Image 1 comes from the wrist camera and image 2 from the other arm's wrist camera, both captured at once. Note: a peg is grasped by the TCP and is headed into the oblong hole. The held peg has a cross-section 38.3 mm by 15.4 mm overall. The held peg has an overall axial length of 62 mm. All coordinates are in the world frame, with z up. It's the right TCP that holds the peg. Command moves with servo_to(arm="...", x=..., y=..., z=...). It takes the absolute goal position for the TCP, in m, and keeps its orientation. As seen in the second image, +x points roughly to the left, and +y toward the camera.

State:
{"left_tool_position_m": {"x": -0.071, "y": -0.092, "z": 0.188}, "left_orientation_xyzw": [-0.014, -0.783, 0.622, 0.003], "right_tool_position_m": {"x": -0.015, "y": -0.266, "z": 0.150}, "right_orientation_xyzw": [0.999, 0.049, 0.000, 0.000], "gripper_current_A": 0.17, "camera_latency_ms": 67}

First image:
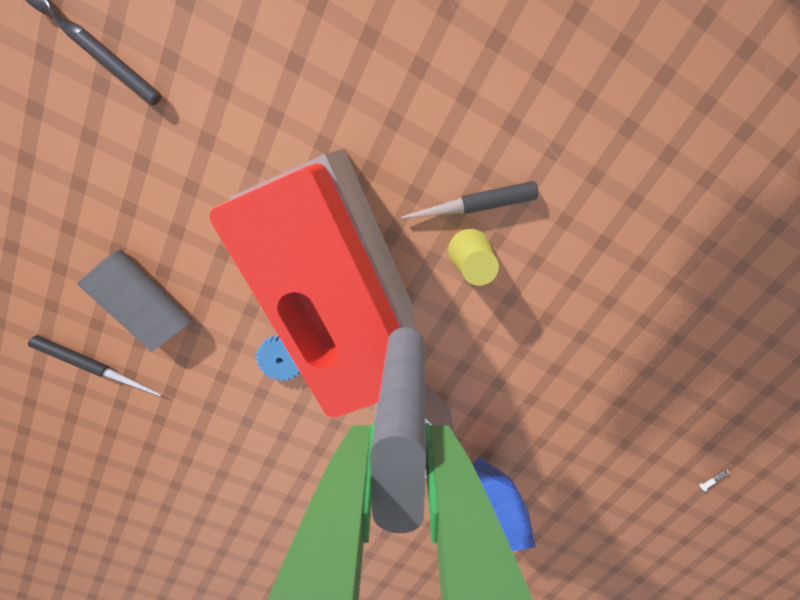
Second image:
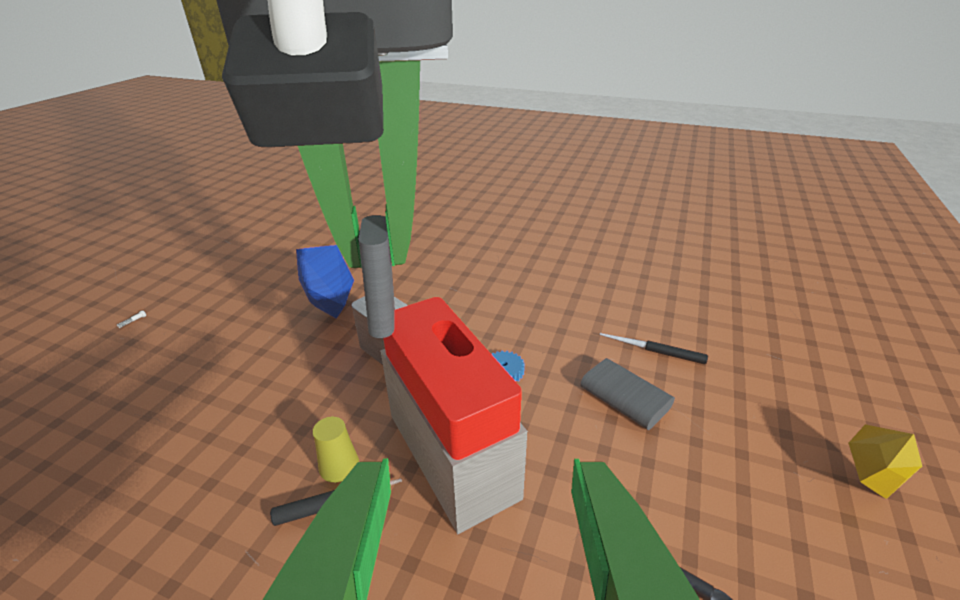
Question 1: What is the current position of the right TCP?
{"x": -0.015, "y": -0.266, "z": 0.150}
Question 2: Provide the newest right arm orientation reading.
[0.999, 0.049, 0.000, 0.000]
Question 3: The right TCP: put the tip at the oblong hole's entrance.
servo_to(arm="right", x=-0.059, y=-0.259, z=0.140)
